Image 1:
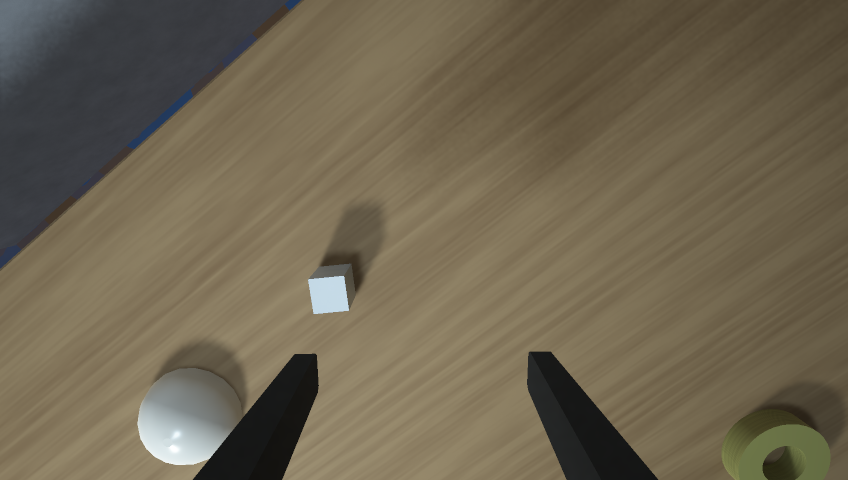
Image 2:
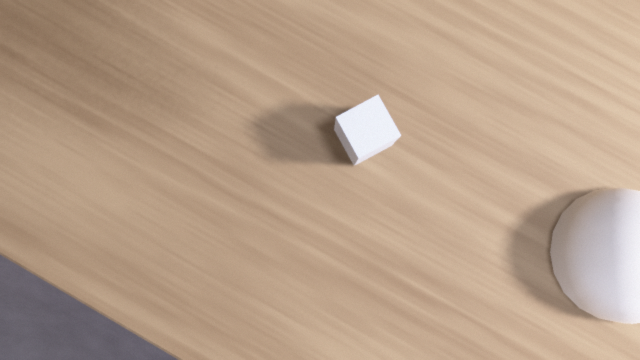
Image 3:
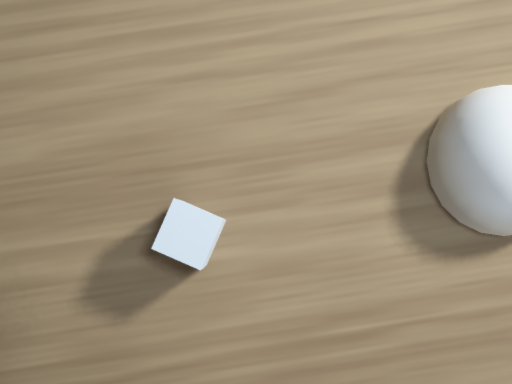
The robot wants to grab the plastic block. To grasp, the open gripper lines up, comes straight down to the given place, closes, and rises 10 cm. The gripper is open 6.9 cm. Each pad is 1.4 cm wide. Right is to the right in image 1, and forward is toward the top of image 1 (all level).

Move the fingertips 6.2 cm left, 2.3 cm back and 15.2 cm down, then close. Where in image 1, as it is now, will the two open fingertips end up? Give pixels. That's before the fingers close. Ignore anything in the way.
(278, 291) and (381, 290)

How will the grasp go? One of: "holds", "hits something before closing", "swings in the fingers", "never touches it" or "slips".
holds
